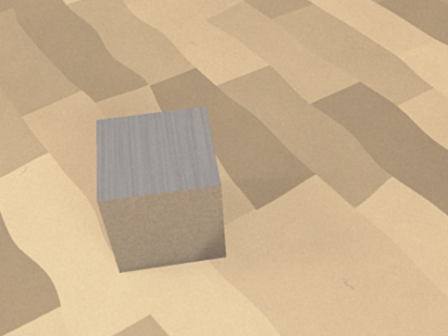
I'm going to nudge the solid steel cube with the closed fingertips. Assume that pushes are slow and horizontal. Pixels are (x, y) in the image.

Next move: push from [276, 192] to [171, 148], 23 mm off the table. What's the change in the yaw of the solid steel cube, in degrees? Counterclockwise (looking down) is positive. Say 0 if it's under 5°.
23

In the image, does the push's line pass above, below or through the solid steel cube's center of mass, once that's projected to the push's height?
Above it

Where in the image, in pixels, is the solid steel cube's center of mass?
[162, 189]

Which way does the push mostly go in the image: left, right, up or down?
left
